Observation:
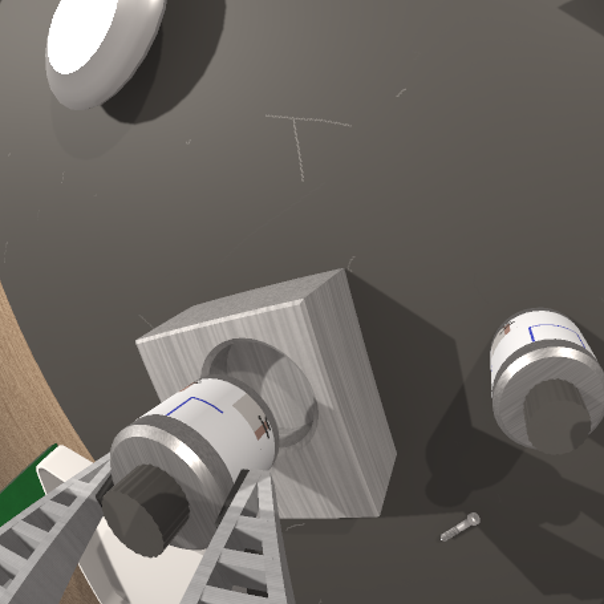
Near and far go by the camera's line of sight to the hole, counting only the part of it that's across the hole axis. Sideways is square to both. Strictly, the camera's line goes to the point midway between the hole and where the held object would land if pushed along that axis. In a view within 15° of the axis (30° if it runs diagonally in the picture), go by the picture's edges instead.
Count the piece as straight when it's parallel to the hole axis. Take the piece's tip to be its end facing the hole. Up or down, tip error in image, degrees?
Down 4°
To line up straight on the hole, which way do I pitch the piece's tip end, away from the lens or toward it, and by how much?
Toward the lens, 8°
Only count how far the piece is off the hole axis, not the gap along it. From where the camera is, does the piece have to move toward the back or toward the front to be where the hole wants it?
front
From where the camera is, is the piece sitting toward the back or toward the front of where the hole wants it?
back
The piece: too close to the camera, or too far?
Too far
